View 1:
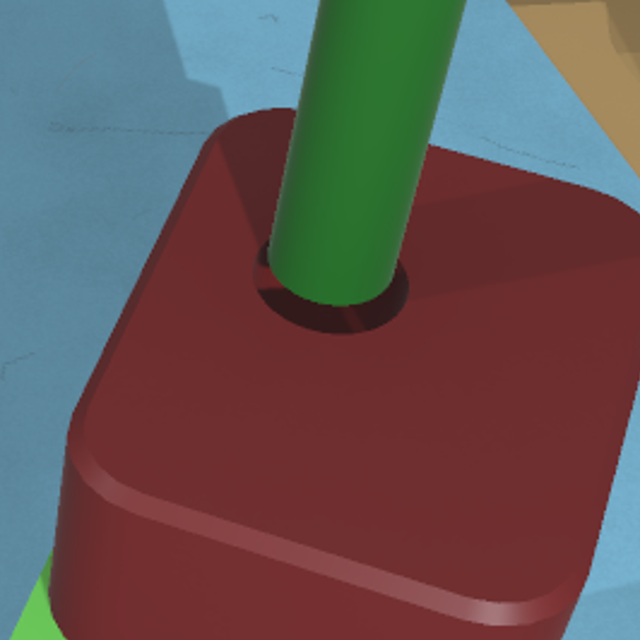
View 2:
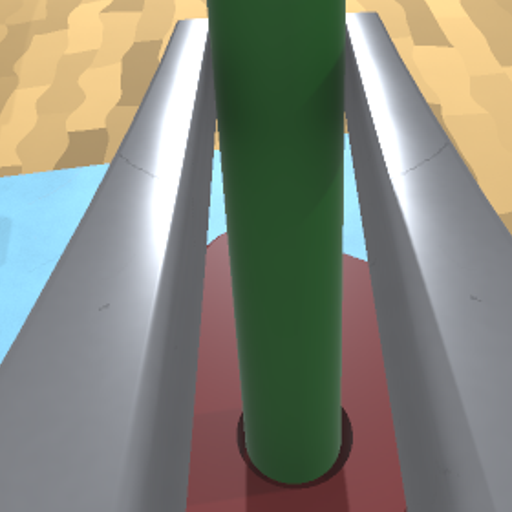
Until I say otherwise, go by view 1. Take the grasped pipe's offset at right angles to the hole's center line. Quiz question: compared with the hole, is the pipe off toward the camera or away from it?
Away from it

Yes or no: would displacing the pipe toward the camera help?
Yes

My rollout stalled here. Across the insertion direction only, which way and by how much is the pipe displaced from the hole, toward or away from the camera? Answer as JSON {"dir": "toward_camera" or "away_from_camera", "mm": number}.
{"dir": "away_from_camera", "mm": 1.4}
